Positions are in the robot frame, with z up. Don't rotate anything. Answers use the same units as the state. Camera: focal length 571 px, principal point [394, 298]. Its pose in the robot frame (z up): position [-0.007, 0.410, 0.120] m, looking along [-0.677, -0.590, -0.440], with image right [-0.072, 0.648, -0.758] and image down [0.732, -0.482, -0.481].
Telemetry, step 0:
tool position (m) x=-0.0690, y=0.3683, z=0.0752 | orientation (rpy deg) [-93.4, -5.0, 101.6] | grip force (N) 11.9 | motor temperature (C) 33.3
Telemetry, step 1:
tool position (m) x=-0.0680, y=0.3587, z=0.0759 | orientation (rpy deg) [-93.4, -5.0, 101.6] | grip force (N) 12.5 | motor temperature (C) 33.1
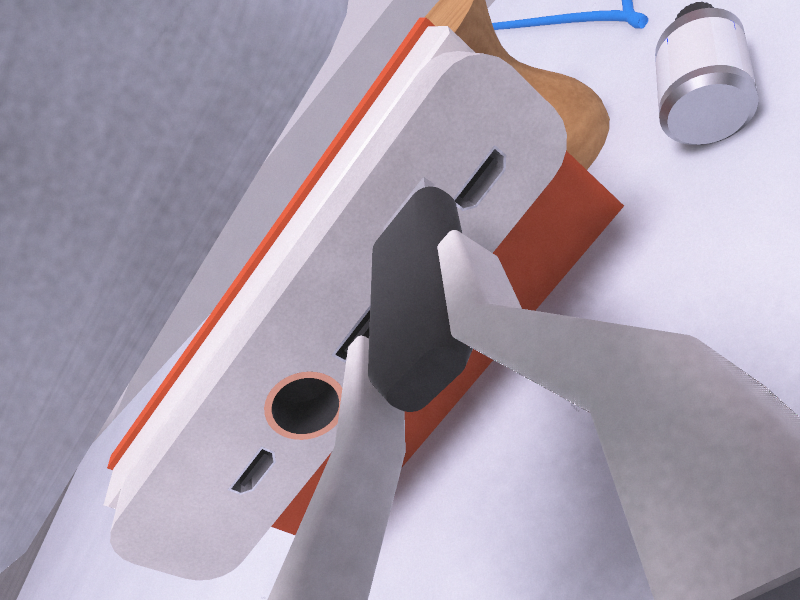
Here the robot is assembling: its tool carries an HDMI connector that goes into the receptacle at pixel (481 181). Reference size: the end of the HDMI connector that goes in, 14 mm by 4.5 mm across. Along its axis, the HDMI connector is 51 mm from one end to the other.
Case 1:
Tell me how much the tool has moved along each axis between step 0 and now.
x=0.0010, y=-0.0096, z=0.0007

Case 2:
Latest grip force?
12.5 N

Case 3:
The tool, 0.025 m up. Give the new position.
x=-0.0680, y=0.3587, z=0.1009

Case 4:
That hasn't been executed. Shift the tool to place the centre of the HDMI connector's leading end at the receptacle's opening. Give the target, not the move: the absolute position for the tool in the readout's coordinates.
x=-0.0815, y=0.3667, z=0.0629
